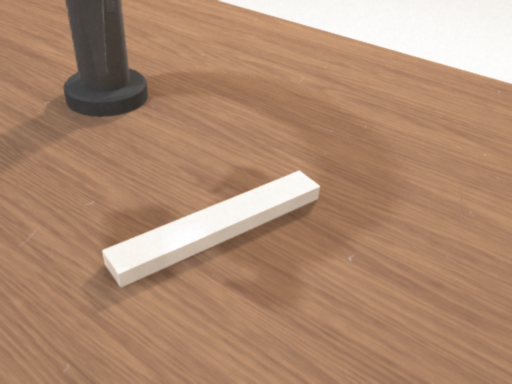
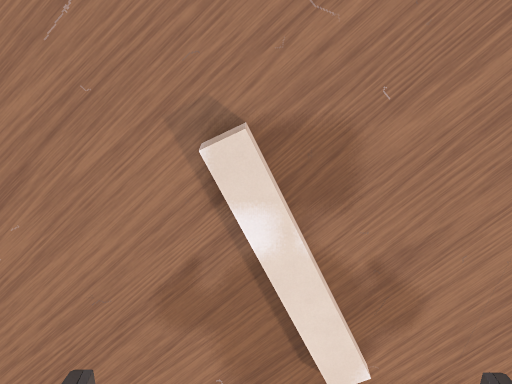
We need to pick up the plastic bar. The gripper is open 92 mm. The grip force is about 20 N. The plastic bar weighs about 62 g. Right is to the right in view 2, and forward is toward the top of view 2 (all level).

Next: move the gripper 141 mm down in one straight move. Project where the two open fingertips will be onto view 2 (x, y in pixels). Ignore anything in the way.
[182, 173] and [360, 174]

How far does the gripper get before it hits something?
All the way

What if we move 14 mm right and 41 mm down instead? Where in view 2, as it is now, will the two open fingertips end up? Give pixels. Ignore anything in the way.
[179, 282] and [466, 283]
